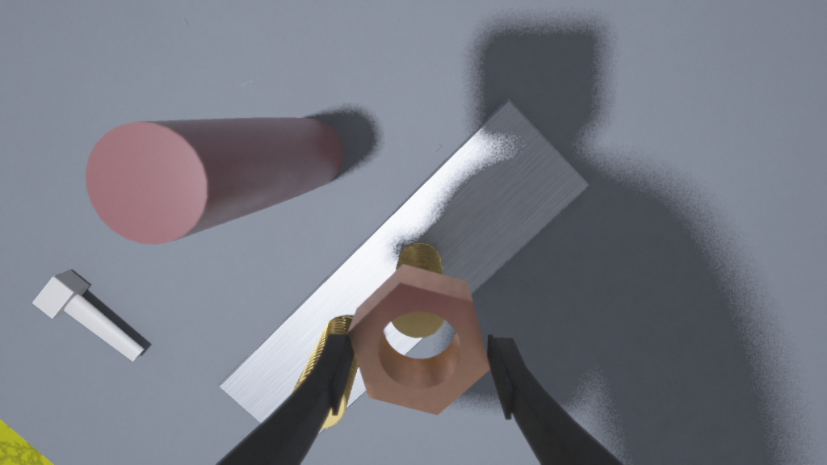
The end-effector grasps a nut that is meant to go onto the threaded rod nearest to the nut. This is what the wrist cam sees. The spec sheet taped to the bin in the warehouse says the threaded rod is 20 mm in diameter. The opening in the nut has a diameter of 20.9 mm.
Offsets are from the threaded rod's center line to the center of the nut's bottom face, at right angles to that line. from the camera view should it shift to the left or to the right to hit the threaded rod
to the left

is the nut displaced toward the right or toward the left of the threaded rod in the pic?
toward the right

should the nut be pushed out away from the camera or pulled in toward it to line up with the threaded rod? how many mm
pushed out away from the camera, 3.7 mm

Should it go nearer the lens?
No

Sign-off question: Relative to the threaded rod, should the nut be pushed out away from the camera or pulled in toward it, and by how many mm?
Out away from the camera, 3.7 mm
